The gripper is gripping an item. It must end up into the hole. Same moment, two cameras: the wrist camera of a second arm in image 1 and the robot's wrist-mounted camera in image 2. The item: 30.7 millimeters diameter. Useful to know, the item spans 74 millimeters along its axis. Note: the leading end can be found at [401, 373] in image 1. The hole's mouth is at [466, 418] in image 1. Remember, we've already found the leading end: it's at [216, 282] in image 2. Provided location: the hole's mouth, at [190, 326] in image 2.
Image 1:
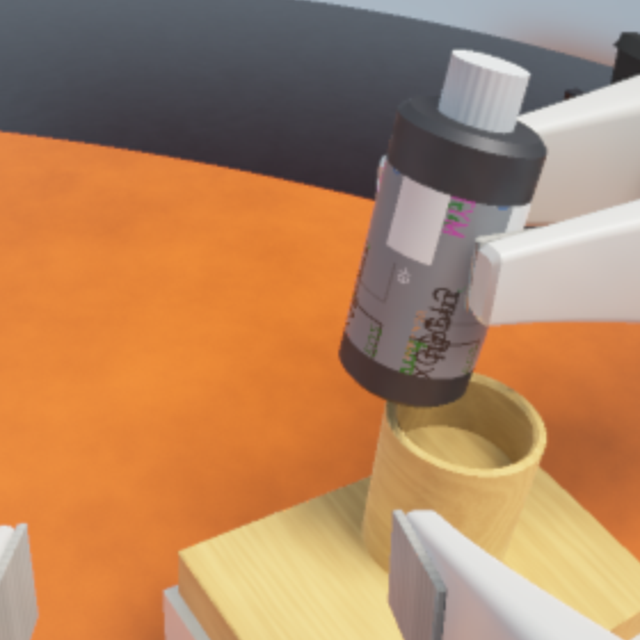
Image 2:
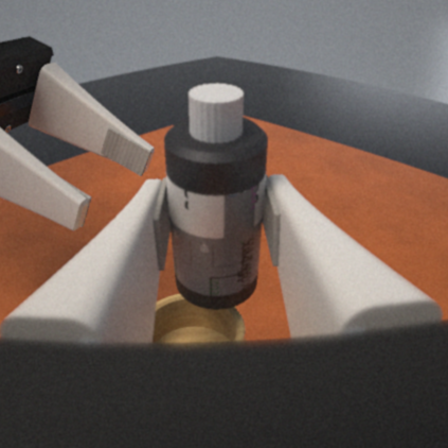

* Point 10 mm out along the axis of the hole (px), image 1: [475, 384]
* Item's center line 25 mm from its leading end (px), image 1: [430, 278]
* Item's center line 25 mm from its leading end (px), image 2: [216, 231]
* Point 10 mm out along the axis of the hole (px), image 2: [189, 306]
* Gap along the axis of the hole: 0.92 cm
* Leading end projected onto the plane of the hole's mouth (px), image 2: [216, 300]
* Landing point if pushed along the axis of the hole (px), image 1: [395, 404]
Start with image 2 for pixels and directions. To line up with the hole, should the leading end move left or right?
Left
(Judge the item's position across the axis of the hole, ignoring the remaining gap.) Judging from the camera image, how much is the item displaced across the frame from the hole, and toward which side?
10.2 mm toward the right
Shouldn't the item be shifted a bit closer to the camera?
Yes
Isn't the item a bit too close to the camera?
No
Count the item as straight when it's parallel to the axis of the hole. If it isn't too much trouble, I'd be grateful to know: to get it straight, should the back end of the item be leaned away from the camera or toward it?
Away
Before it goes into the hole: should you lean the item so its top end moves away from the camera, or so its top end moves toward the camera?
away
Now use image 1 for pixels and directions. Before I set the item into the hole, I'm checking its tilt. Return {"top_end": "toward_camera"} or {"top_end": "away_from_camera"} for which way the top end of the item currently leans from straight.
{"top_end": "away_from_camera"}
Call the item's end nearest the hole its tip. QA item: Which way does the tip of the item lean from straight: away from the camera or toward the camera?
The tip leans 5° toward the camera.
